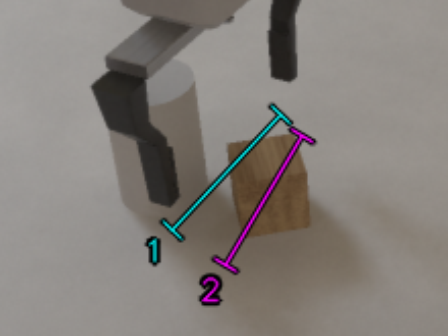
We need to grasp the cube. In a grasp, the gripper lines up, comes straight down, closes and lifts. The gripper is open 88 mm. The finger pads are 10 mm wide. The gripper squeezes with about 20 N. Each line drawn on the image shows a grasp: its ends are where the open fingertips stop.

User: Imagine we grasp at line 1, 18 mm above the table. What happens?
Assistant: A finger catches its edge, and pushes it aside.
